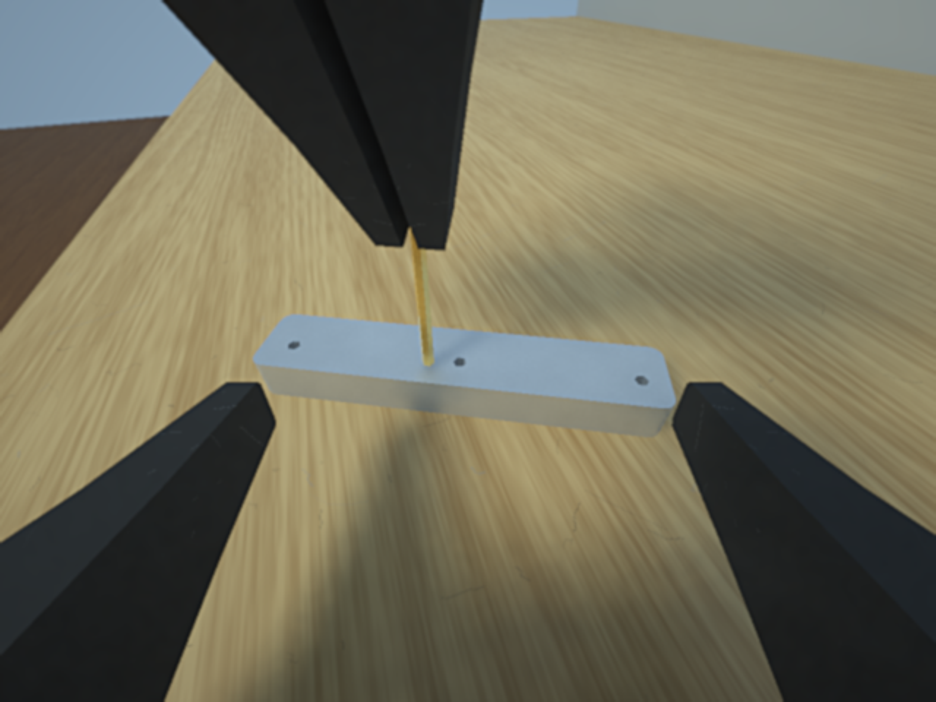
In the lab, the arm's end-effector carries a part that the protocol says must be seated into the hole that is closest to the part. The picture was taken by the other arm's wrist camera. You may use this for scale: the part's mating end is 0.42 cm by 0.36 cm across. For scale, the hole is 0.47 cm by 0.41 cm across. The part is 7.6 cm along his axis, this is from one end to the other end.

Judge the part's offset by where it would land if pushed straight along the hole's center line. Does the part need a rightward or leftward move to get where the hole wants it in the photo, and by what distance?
Rightward, 10.7 mm
